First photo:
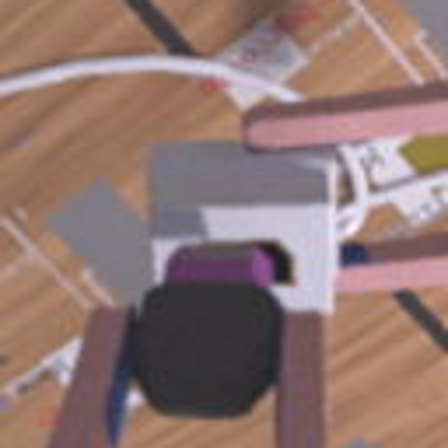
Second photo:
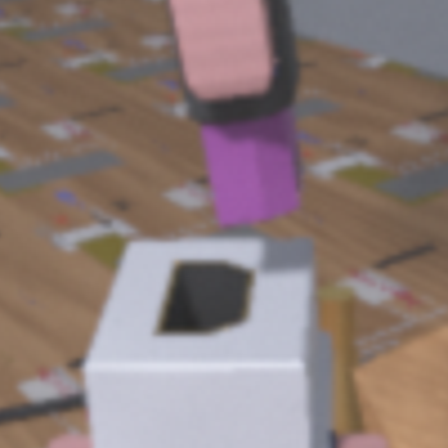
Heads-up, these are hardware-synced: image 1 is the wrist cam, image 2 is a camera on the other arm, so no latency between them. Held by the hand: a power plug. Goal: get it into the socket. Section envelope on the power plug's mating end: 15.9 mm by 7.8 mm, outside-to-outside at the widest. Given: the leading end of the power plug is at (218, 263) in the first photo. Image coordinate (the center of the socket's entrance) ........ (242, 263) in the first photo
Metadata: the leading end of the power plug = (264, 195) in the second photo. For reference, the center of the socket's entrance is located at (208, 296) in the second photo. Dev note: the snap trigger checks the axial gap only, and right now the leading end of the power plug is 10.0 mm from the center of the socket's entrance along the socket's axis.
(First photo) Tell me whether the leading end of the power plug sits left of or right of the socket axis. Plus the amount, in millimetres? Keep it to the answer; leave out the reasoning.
left, 3.6 mm
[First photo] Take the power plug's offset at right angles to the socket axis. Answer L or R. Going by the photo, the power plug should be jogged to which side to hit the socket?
R
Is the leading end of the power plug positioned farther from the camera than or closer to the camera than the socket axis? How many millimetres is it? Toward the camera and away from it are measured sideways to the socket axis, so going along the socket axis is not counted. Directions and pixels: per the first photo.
closer, 5.9 mm
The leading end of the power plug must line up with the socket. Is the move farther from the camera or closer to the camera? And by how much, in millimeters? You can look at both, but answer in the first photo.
farther, 5.9 mm
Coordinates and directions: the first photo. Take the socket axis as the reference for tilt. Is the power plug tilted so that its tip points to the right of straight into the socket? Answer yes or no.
yes
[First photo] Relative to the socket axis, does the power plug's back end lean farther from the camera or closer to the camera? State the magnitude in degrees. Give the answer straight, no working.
farther, 7°
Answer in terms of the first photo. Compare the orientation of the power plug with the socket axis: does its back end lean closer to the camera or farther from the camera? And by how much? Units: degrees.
farther, 7°
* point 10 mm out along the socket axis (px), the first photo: (240, 297)
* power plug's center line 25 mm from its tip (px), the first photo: (202, 377)
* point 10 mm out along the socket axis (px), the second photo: (201, 208)
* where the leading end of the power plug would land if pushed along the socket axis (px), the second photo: (270, 282)
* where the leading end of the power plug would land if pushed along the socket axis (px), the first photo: (221, 231)
